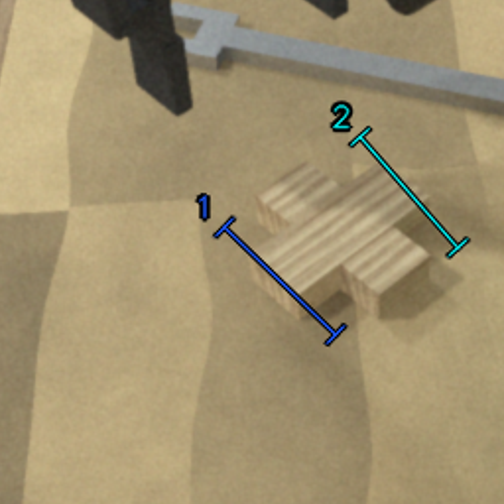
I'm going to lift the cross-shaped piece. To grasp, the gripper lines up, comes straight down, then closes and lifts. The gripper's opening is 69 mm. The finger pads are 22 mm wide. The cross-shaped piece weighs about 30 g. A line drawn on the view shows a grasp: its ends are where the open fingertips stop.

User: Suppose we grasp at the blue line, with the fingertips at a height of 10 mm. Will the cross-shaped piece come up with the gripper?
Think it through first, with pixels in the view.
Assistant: Open fingertips: (224, 227) and (335, 334)
Way in: clear.
The fingers overlap it by 5 mm from their tips.
Width at the pads: 28 mm
Once gripped, the pads press on it head-on.
Weight: about 30 g
Center of mass: (341, 237), 30 mm horizontally from the middle of where it's gripped
The pads can hold that.
Answer: Yes
